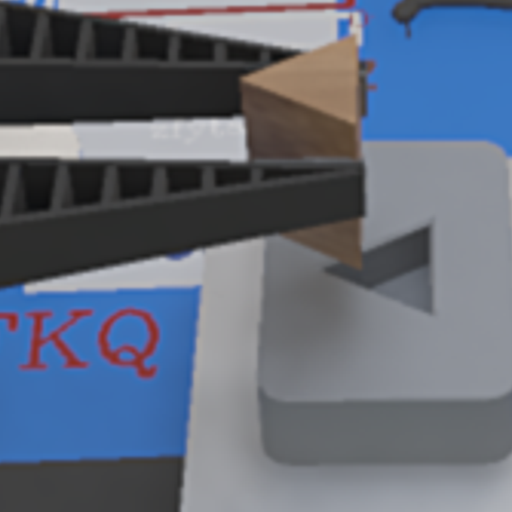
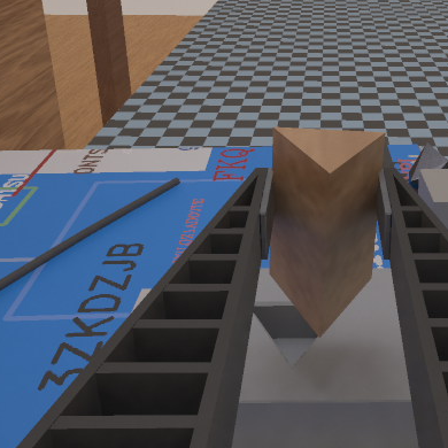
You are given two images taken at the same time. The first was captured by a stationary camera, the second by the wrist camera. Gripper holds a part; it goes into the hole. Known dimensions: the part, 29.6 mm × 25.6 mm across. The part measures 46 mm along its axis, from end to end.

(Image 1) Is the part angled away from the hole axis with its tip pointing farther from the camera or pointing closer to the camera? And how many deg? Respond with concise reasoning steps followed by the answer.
If it were straight, the part would be seen about 47° from end-on
It's seen about 44° from end-on
Its back end leans 47 - 44 = 3° closer to the camera, so its tip points farther from the camera
=> farther, 3°

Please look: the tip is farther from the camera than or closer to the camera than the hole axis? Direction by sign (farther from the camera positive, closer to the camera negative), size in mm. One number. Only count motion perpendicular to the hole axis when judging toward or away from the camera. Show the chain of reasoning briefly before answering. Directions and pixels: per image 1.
Image 1: tip at (325, 223), hole at (393, 266)
Image 2: tip at (320, 294), hole at (295, 321)
Let g be the gap along the axis, d the offset away from image 1's camera, and s the offset to the right in image 1
s ≈ -15.6 mm
In image 1 it looks 10.2 mm out along the axis: 0.72 g + 0.7 d + 0.01 s = 10.2
In image 2 it looks 7.1 mm across the axis (right is positive): -1.0 d + 0.02 s = 7.1
Solving: g = 21.6 mm, d = -7.4 mm
=> -7.4
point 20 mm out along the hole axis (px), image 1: (392, 203)
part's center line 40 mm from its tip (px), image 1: (318, 97)
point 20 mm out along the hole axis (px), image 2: (294, 267)
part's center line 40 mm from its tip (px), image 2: (328, 163)
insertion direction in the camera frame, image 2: [-0.01, 0.94, 0.35]
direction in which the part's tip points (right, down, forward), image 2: [-0.06, 0.94, 0.35]
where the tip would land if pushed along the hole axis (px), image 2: (320, 357)
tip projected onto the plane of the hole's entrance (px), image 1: (329, 290)

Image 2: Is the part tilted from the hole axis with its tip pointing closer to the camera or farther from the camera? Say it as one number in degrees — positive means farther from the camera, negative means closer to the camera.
0

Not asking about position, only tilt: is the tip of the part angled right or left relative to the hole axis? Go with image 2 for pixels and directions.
left

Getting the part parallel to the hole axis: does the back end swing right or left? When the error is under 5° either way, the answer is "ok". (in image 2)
ok
